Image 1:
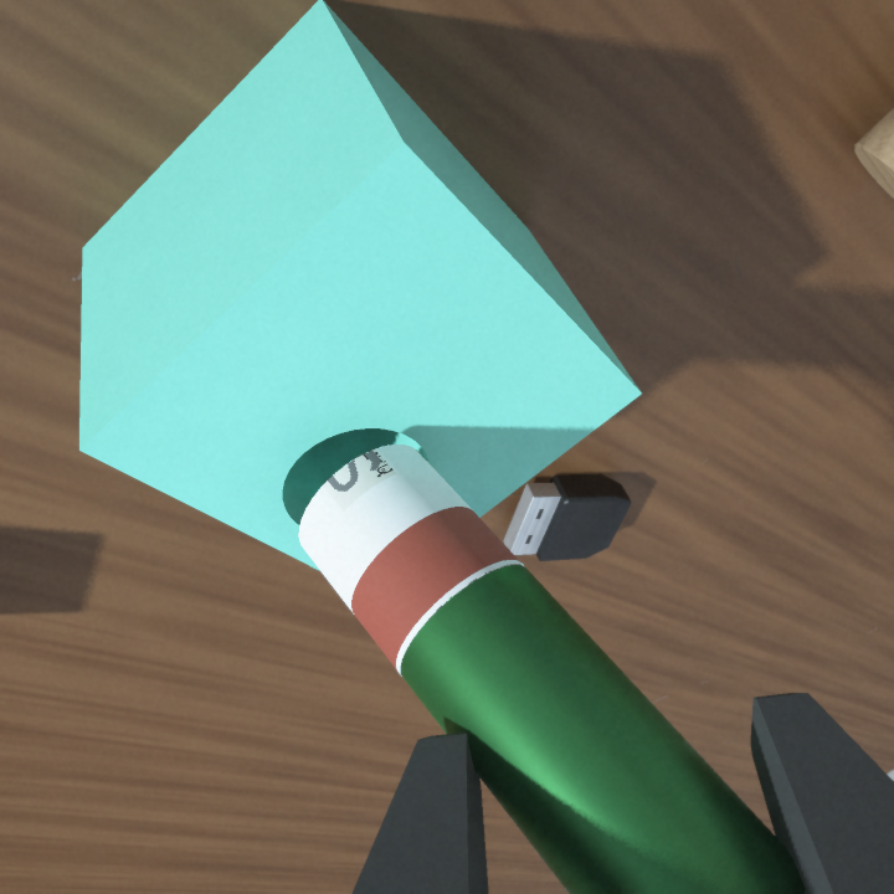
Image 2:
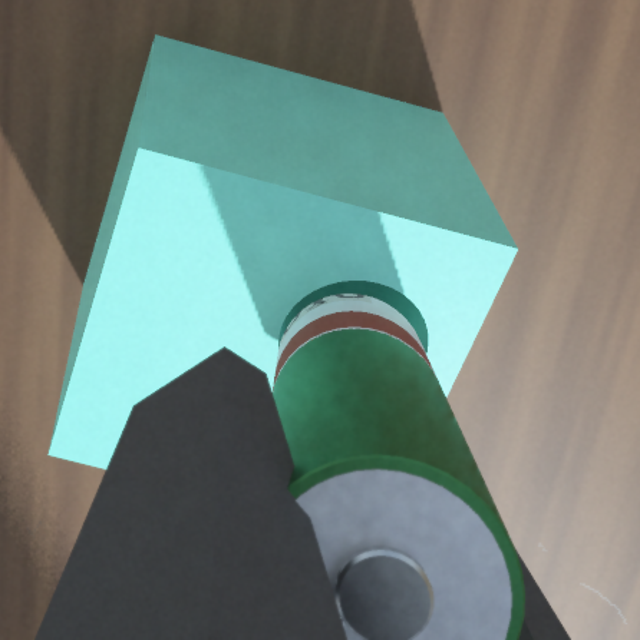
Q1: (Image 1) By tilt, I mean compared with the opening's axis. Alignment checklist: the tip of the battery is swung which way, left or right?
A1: left

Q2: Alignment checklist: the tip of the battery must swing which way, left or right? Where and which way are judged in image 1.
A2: right

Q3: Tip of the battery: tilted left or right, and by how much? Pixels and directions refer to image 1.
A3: Left by 20°

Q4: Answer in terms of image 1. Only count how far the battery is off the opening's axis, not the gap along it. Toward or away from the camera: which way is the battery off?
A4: Toward the camera

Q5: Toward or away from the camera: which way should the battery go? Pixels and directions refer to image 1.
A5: Away from the camera

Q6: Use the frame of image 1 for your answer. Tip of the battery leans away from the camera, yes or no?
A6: No

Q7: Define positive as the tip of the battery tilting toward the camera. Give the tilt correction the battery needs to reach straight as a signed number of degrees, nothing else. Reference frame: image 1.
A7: -11
